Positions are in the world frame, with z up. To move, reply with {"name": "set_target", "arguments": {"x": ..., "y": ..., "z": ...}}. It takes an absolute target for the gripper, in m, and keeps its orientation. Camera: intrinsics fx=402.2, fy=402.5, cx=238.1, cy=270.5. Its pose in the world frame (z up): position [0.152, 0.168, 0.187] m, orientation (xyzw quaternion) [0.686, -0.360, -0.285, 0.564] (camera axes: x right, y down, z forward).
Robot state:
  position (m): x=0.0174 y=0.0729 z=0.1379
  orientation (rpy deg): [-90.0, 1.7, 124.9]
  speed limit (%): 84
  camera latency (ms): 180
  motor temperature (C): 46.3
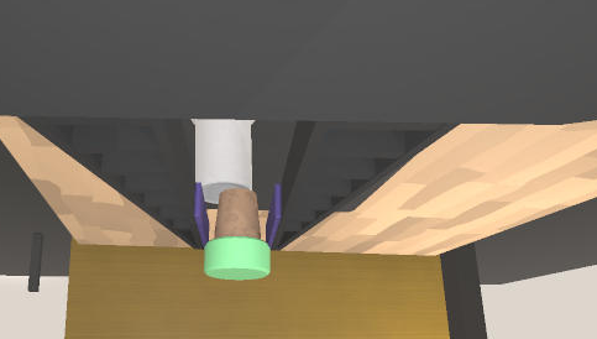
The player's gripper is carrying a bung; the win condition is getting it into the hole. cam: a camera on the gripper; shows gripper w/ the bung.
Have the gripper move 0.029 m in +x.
{"name": "set_target", "arguments": {"x": 0.0464, "y": 0.0729, "z": 0.1379}}
